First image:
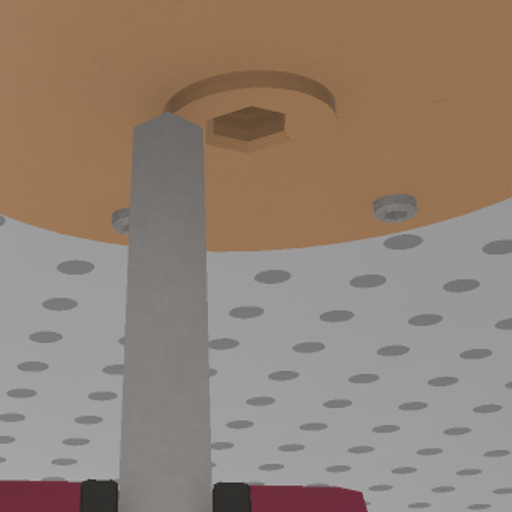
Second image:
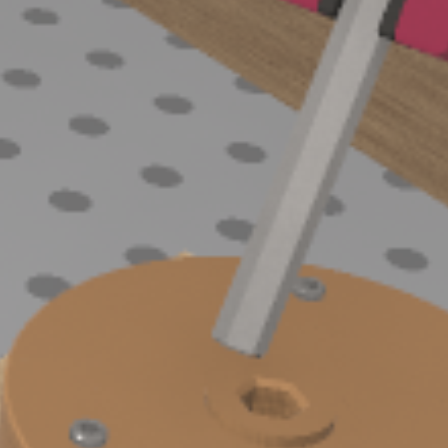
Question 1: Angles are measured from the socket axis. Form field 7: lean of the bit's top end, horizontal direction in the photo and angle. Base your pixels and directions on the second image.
Right, 10.0°
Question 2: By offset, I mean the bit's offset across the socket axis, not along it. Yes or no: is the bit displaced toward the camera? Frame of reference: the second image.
No
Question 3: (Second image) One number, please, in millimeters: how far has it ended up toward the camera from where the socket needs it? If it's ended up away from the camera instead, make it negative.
-5.6 mm
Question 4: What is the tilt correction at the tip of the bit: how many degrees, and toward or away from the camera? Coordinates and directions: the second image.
24.9° away from the camera
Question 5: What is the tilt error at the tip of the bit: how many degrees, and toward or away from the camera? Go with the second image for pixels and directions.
24.9° toward the camera
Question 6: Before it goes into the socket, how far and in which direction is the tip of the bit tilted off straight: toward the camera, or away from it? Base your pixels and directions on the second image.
24.9° toward the camera
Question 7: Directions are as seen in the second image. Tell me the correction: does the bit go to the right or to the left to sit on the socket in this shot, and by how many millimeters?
To the right, 5.1 millimeters
